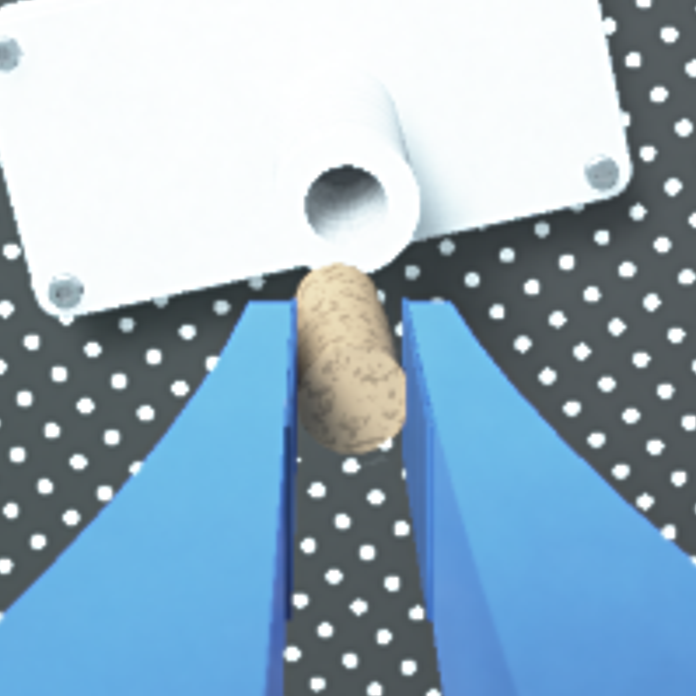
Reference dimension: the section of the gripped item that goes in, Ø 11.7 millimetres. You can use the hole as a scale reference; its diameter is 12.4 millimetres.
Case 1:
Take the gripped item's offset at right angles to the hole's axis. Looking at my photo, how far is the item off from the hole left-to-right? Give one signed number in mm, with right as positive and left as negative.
-2.6 mm
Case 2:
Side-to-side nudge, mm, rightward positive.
2.6 mm
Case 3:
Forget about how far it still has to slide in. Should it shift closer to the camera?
Yes
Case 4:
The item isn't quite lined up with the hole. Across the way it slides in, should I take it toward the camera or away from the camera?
toward
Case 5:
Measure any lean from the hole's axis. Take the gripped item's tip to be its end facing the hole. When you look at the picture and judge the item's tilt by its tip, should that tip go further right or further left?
The tip should go further right.
